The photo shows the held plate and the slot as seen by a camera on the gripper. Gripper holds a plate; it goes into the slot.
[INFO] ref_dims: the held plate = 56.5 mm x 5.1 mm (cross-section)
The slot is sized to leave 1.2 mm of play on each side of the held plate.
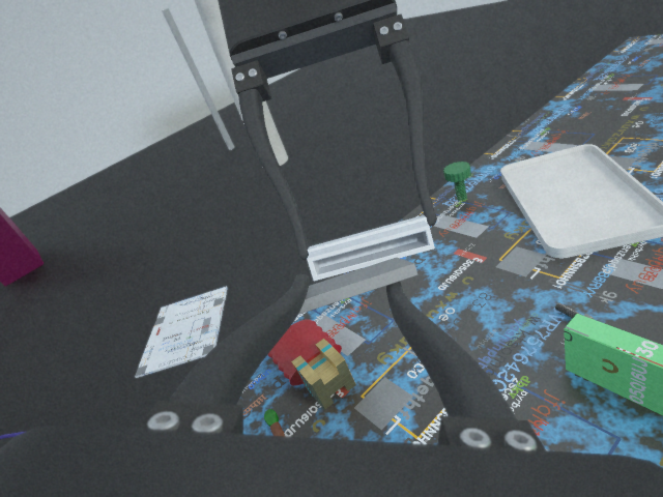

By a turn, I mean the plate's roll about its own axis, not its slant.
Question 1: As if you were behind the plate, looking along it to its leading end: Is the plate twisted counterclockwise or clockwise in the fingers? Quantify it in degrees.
Counterclockwise, 21°
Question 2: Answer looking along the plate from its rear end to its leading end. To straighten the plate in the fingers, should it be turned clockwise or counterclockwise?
Clockwise
